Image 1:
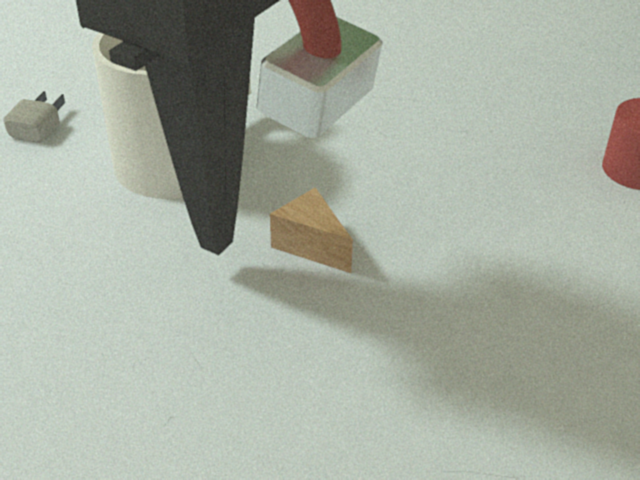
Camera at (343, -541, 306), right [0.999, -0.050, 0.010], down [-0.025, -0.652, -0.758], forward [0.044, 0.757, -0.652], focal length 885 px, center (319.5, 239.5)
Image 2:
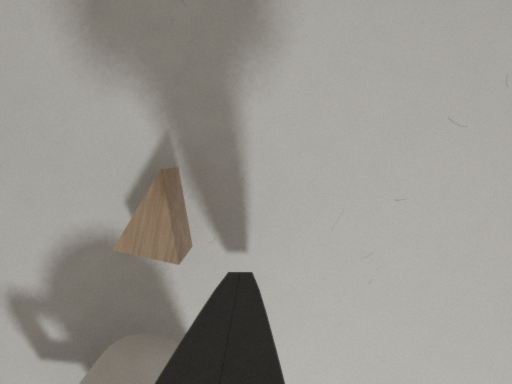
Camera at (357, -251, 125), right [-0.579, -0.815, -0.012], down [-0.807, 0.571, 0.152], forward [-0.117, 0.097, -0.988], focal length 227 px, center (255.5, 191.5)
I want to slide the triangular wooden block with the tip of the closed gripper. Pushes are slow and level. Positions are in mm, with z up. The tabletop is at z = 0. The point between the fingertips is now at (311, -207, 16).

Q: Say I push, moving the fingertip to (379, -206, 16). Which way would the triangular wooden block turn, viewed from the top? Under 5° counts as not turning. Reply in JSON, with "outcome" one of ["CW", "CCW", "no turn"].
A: {"outcome": "CCW"}

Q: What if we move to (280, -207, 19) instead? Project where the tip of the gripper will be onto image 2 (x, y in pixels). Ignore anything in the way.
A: (276, 330)
